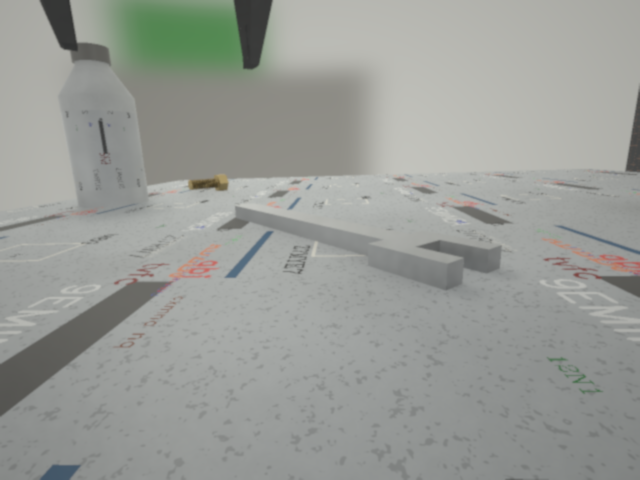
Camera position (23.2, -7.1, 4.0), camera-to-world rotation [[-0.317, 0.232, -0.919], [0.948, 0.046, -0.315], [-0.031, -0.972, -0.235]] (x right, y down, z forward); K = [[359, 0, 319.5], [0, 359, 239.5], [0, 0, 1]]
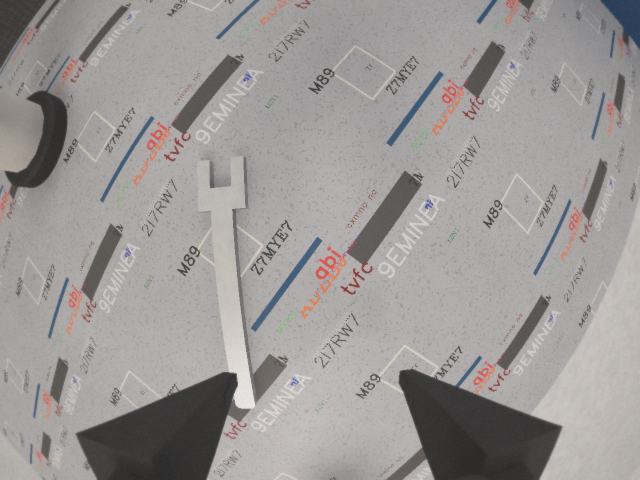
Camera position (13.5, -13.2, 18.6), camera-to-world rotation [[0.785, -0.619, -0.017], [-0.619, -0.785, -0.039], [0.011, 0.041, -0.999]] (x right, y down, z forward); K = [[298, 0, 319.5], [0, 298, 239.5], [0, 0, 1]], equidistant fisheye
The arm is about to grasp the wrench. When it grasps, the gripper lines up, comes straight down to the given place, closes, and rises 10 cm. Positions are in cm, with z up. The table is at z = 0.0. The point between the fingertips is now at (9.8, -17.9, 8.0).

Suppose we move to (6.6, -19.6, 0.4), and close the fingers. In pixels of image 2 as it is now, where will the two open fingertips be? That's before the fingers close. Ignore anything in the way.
(248, 366) and (344, 367)

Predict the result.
A finger hits the wrench on the way in.
